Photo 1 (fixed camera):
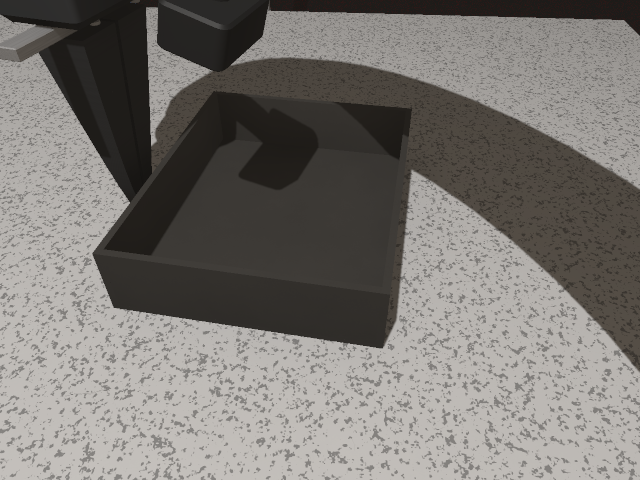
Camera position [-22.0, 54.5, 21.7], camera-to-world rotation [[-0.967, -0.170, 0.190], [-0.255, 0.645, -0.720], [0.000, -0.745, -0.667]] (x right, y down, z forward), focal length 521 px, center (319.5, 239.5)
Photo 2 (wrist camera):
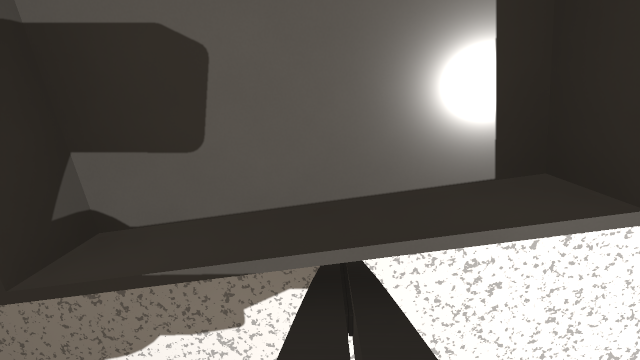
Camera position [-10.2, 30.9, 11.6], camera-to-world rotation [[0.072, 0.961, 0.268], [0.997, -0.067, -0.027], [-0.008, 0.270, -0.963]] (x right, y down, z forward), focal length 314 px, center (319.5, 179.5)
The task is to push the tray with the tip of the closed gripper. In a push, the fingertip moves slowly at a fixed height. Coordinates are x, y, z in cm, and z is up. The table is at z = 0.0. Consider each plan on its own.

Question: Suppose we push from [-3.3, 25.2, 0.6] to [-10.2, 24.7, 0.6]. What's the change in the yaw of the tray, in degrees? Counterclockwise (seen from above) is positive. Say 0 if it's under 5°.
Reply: -18

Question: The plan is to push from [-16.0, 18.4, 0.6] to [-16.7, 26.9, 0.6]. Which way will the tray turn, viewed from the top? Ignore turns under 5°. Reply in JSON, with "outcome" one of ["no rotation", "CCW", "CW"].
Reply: {"outcome": "CW"}

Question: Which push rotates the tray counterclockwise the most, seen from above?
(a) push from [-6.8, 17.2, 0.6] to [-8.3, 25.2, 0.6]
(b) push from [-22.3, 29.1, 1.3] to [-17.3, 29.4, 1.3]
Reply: (a)
